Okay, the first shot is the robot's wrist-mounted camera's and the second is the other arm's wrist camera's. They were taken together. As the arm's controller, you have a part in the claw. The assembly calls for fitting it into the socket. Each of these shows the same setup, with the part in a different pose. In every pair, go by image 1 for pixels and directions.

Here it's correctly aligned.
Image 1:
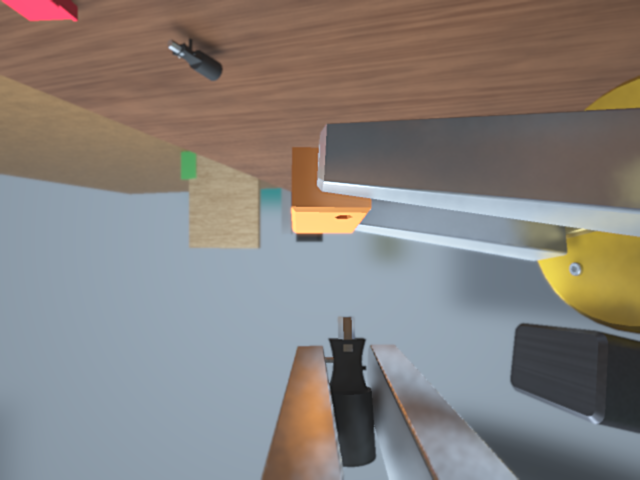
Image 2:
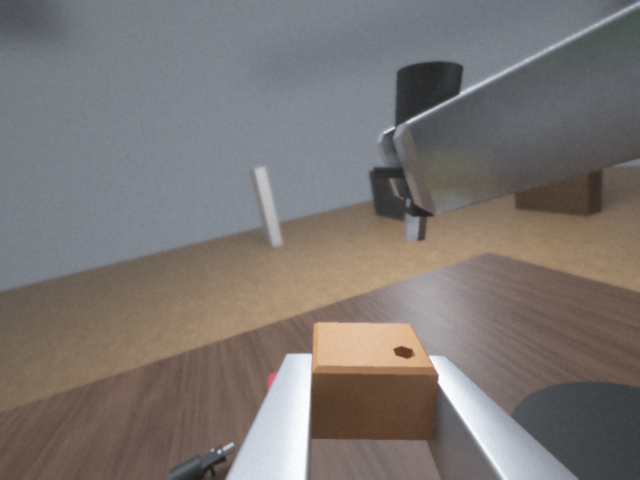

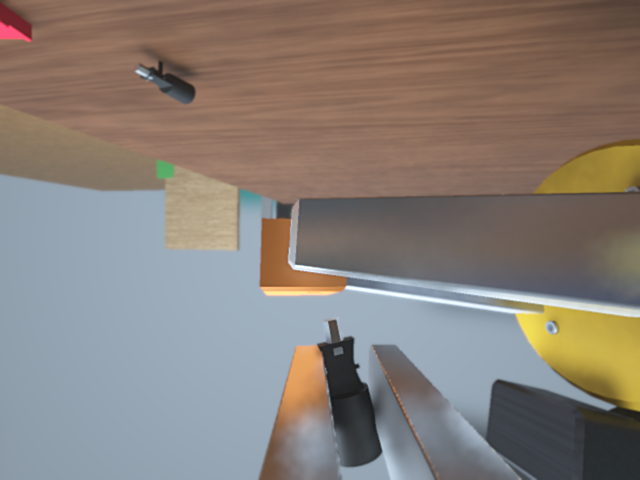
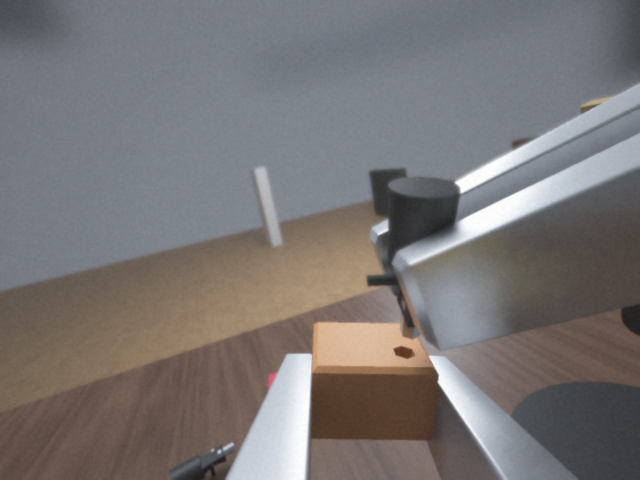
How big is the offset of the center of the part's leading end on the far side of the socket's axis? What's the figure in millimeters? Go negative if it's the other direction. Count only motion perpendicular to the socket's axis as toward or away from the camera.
+1
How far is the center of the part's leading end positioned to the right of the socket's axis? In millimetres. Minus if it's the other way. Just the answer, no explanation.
+4
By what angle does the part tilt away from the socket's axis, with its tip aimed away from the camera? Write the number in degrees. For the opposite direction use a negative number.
-5
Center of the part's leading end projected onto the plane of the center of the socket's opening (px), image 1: [330, 292]

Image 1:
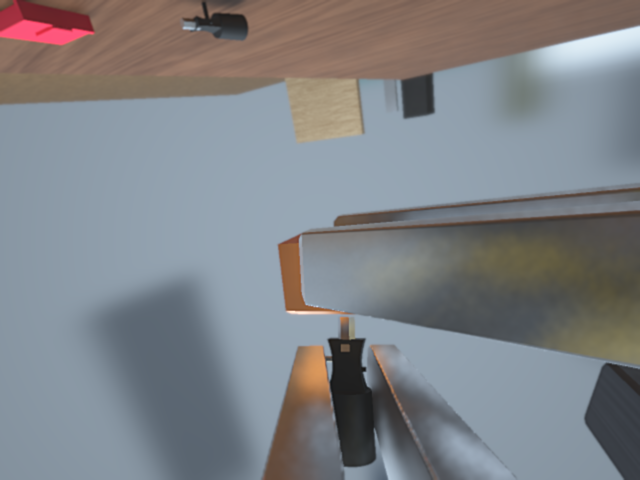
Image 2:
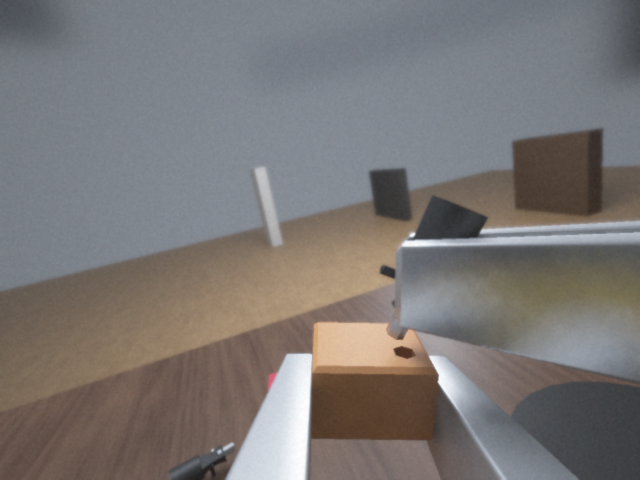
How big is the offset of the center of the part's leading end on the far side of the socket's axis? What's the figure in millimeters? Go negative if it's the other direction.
+3
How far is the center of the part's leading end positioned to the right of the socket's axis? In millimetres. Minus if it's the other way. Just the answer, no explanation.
-1
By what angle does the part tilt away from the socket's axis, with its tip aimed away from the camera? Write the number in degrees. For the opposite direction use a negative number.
+20
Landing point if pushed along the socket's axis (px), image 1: [344, 303]

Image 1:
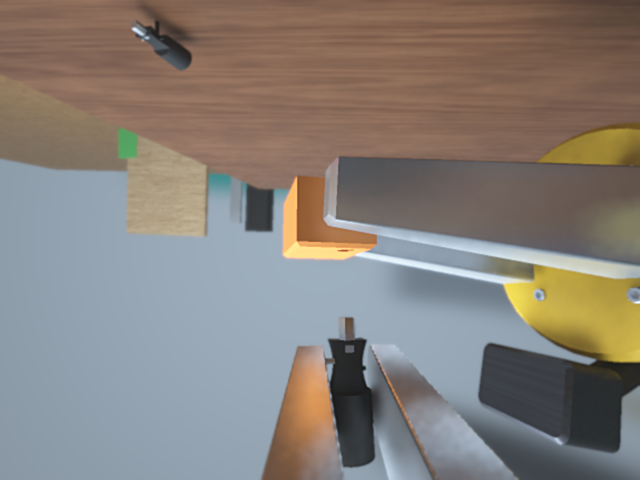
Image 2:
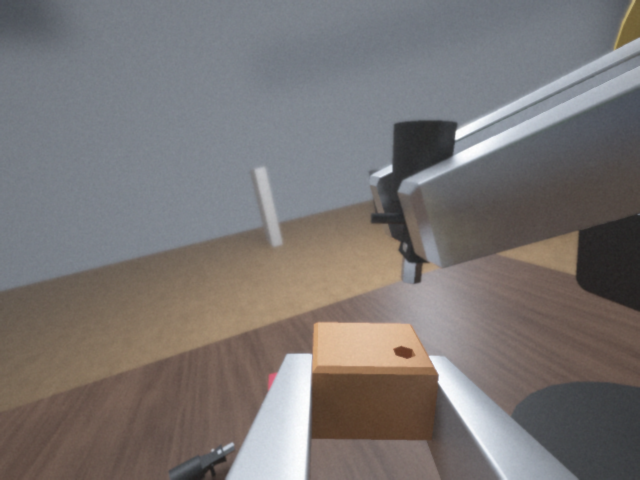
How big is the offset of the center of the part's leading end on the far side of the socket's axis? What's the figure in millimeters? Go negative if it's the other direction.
0
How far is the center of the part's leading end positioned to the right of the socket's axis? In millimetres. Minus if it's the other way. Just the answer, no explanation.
0
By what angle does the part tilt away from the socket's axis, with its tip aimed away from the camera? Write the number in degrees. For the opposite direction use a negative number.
0
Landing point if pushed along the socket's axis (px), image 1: [345, 250]

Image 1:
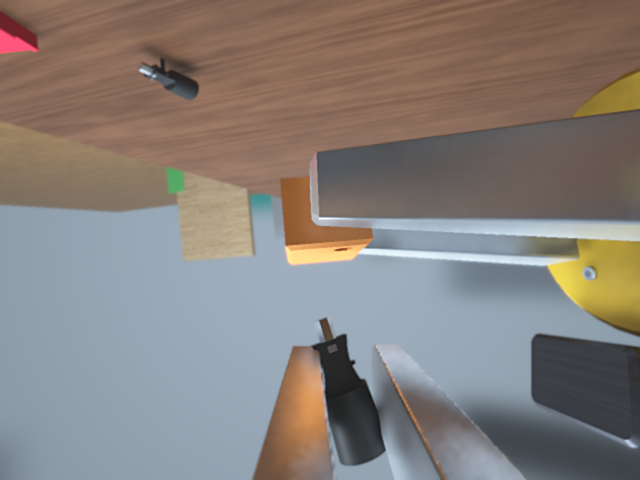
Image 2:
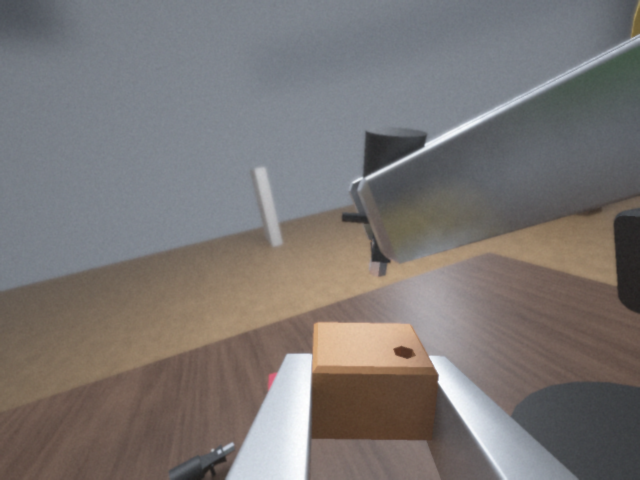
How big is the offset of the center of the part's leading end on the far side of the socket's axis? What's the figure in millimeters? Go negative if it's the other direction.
+5
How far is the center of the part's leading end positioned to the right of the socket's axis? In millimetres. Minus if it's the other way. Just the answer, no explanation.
-8
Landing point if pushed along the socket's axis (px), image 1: [315, 255]
